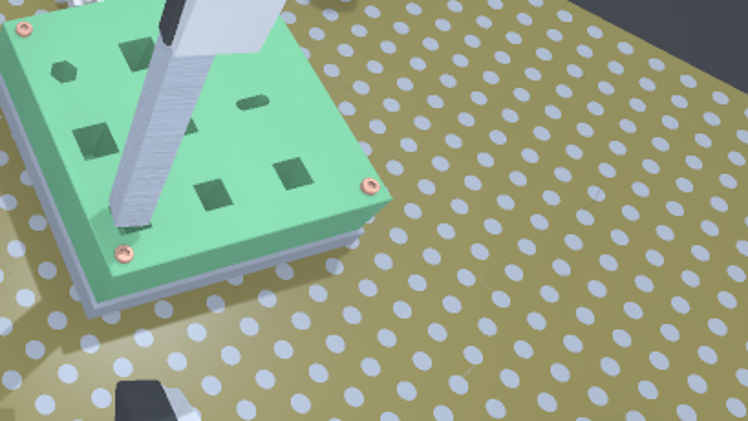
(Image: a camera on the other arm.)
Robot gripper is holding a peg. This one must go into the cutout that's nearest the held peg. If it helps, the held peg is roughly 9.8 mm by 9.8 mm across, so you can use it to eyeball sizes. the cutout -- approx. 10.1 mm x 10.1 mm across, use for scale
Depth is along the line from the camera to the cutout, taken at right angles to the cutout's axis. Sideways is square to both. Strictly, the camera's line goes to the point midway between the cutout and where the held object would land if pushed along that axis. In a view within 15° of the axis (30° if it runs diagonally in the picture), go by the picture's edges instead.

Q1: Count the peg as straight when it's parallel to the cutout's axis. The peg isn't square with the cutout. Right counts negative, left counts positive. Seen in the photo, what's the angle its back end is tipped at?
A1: 6°

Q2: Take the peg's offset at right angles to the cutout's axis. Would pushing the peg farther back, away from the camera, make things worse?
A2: No

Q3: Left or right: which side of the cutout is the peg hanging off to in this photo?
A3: left

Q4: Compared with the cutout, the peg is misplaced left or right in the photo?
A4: Left

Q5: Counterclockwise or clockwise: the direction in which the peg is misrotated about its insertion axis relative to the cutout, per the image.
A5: clockwise

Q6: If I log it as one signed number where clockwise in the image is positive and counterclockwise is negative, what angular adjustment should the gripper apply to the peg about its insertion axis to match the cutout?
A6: -13°

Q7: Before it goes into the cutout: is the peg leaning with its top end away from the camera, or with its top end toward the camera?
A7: away

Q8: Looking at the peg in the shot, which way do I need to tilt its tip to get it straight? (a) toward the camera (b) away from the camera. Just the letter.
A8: b

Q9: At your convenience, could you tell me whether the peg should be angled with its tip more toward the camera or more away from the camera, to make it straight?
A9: Away
